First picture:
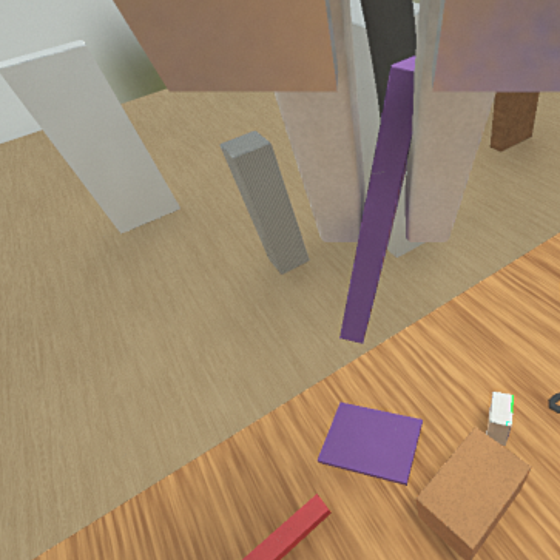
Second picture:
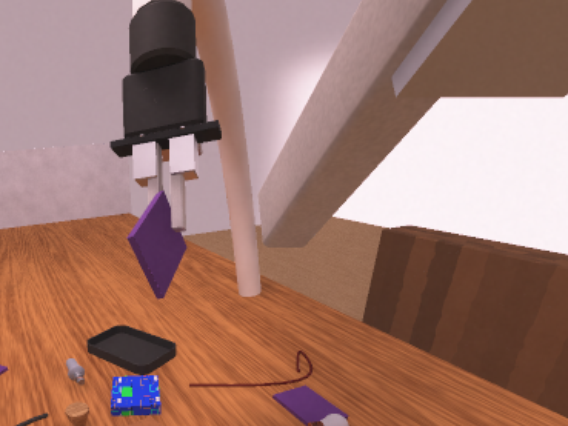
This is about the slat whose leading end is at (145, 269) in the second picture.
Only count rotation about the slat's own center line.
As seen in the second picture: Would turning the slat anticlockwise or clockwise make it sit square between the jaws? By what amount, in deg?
12° clockwise
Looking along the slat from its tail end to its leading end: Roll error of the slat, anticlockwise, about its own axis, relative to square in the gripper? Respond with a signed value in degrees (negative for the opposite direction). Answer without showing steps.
-12
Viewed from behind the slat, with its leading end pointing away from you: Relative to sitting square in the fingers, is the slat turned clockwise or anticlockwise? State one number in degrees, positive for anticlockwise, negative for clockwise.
-12
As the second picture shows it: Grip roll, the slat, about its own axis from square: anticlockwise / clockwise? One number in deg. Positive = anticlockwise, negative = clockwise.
12
